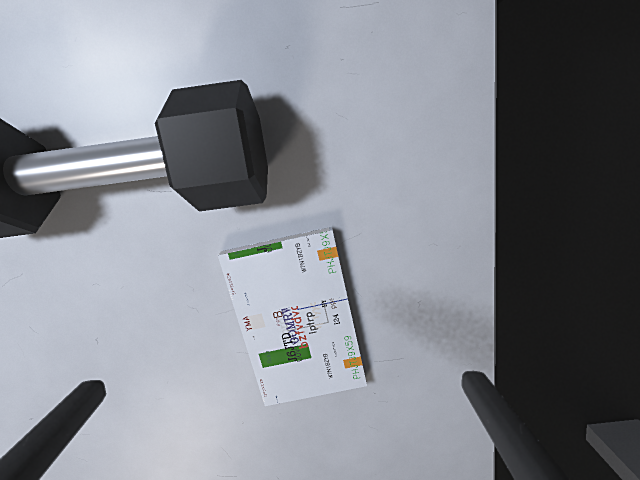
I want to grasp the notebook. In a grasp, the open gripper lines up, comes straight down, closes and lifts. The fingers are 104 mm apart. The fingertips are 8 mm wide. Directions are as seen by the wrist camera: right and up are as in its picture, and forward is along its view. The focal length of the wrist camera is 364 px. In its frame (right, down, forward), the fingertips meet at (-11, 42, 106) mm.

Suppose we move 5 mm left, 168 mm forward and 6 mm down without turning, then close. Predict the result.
It's held firmly, and lifts cleanly.

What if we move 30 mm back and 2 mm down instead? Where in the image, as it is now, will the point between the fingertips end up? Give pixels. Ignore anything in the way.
(269, 450)

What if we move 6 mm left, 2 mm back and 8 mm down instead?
(260, 415)
